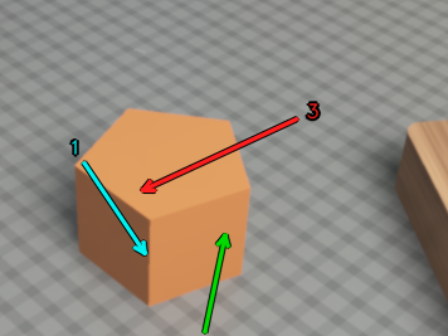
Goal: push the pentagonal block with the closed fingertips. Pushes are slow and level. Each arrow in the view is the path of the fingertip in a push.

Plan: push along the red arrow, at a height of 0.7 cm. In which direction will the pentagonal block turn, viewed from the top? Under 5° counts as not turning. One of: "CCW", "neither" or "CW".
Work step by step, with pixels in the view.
The push goes from (296, 119) to (143, 190).
In the view, it goes mostly left.
The center of mass is at (165, 203). Projected to the push's height, it's at (164, 227).
The push's line passes above the center of mass.
Pushing left, above the center of mass, turns it counterclockwise.
Answer: CCW
